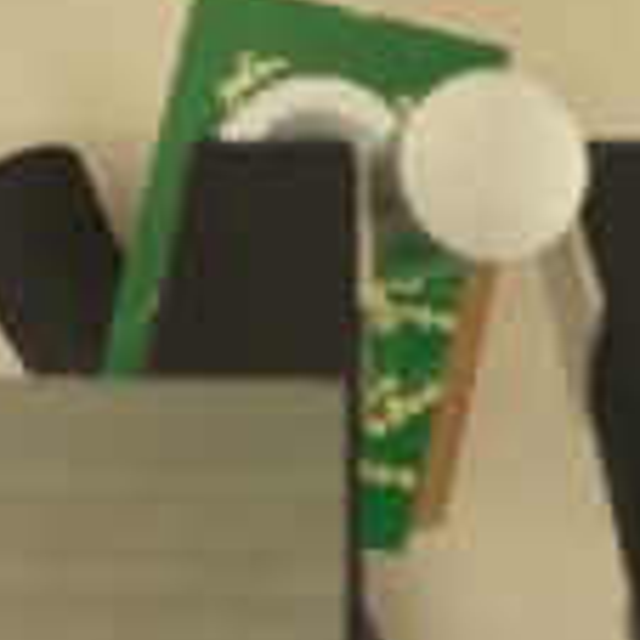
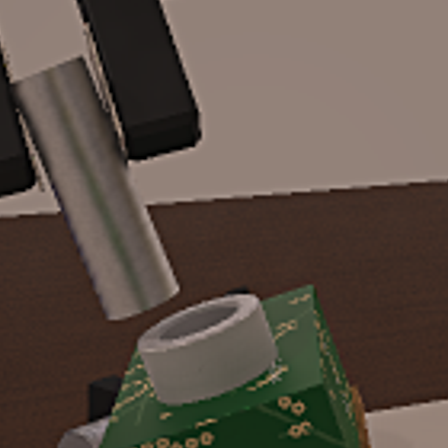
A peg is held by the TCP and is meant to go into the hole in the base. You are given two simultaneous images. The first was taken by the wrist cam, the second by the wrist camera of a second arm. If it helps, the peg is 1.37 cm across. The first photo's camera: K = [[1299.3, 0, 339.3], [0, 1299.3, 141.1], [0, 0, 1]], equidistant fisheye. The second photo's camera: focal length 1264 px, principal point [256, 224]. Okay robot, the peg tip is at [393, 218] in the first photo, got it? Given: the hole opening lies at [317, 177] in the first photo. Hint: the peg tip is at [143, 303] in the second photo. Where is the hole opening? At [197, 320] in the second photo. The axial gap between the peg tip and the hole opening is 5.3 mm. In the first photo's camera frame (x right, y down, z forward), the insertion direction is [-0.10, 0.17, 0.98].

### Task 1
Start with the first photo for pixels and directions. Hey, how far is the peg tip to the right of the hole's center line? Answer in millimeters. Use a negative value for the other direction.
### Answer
+8
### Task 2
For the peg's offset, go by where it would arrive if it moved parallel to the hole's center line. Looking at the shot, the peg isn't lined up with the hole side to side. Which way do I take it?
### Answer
Left
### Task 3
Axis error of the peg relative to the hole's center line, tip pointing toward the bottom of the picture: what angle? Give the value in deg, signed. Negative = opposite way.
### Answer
-2
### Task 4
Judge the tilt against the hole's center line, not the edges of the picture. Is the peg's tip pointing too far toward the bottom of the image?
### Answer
No
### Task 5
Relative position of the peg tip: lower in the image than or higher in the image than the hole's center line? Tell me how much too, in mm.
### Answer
lower, 5 mm
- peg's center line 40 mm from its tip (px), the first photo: [482, 171]
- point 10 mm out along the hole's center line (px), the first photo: [325, 163]
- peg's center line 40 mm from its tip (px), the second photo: [54, 90]
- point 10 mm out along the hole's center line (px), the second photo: [177, 267]
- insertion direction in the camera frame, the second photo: [0.34, 0.92, 0.19]
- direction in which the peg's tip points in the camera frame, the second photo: [0.36, 0.92, 0.17]
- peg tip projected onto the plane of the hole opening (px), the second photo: [153, 330]
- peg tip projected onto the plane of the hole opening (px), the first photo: [386, 223]
